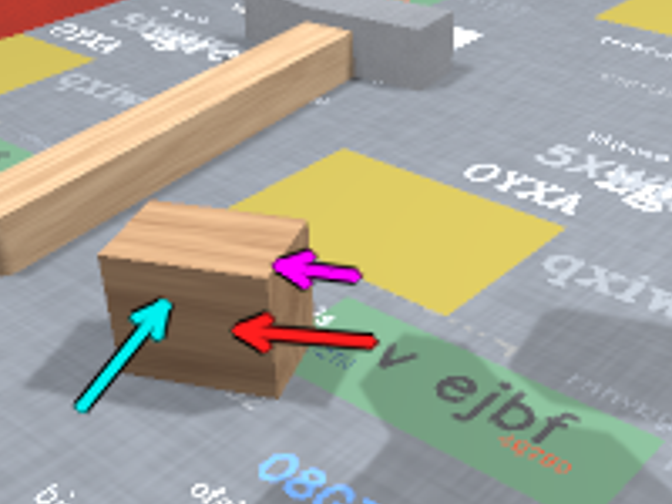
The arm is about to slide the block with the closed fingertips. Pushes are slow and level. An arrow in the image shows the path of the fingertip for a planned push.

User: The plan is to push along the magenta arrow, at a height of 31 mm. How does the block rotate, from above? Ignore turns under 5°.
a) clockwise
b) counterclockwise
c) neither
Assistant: c
